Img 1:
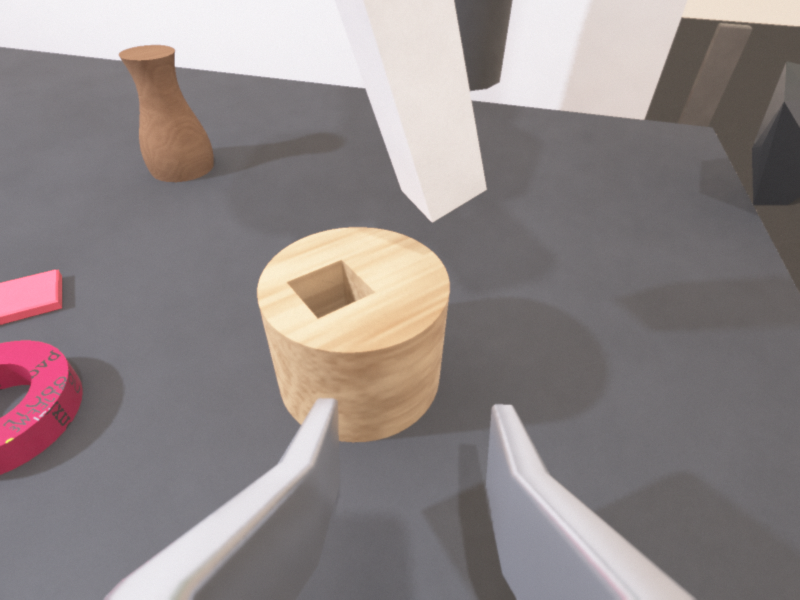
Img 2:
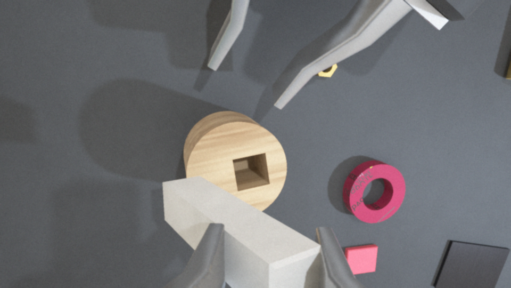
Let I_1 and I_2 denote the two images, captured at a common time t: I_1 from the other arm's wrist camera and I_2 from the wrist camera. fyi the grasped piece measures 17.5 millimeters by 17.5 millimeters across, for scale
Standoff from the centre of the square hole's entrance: 18.2 mm

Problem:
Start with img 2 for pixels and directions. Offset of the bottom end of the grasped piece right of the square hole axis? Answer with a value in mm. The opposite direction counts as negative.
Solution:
-35.8

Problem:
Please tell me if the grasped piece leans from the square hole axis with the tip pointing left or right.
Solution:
Left

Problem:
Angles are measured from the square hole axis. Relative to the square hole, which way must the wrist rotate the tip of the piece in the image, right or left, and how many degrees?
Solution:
Right, 19 degrees
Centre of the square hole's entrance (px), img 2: [251, 172]
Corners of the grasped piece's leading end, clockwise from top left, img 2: [164, 183], [196, 178], [197, 208], [166, 216]

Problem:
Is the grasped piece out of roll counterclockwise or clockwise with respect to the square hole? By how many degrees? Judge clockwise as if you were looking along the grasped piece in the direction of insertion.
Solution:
9° clockwise

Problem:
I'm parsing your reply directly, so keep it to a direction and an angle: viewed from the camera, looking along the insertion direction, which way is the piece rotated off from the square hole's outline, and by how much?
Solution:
clockwise 9°
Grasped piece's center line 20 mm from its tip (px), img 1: [427, 133]
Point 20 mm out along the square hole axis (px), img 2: [260, 184]
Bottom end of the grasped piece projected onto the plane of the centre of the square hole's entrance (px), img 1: [438, 245]
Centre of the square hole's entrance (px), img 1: [330, 287]
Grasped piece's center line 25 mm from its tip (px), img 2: [205, 214]
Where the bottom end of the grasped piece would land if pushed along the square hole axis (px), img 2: [180, 183]
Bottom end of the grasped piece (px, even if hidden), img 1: [443, 193]
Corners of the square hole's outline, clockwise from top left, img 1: [286, 282], [341, 259], [375, 292], [317, 319]
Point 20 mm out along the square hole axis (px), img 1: [324, 226]
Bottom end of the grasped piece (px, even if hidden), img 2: [181, 196]

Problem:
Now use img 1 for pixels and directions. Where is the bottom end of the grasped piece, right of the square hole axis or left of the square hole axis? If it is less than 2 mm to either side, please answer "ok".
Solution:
Right
